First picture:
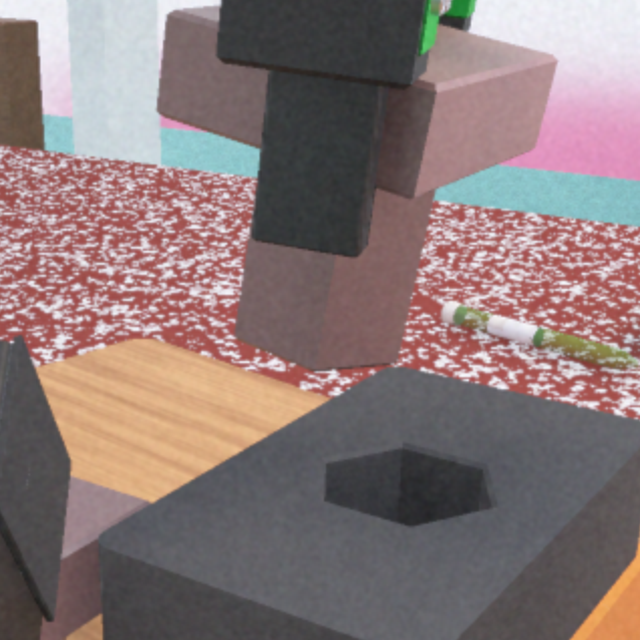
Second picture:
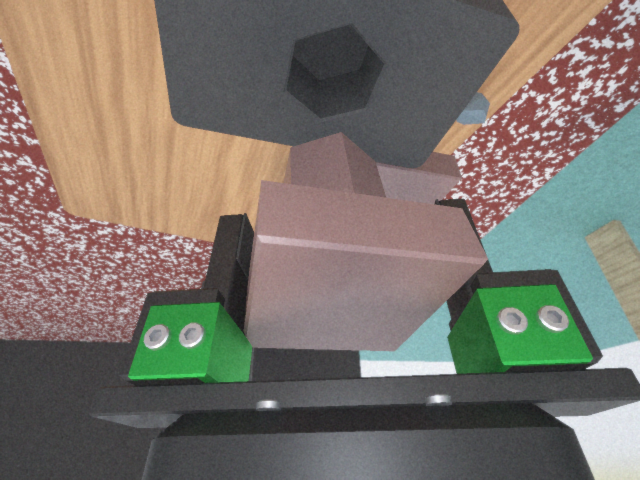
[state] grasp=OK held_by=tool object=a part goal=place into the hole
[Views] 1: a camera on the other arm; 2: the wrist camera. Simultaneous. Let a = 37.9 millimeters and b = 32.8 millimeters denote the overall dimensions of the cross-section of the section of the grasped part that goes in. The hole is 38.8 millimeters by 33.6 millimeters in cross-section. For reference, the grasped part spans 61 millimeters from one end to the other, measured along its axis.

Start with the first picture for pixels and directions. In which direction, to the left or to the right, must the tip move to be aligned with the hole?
Right

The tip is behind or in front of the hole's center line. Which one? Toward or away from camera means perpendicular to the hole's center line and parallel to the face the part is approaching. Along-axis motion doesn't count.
Behind

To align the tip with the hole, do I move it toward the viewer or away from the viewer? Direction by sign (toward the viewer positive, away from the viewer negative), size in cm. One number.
0.78

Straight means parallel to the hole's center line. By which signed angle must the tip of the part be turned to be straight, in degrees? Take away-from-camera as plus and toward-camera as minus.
-5°

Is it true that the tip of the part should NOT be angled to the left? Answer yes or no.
yes

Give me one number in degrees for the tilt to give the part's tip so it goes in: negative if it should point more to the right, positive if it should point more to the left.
-8°
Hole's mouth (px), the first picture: [406, 481]
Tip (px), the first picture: [315, 335]
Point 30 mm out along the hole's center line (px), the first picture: [415, 344]
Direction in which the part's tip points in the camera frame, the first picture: [-0.15, 0.86, 0.48]
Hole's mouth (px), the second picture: [333, 79]
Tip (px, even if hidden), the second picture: [327, 173]
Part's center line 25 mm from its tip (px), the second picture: [333, 218]
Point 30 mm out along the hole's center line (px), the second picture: [337, 132]
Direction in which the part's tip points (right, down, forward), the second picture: [-0.07, -0.76, 0.65]
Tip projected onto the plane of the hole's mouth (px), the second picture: [325, 125]
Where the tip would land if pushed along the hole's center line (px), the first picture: [311, 461]

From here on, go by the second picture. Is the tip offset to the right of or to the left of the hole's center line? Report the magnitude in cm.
0.45 cm left

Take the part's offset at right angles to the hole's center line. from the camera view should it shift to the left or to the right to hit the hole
to the right
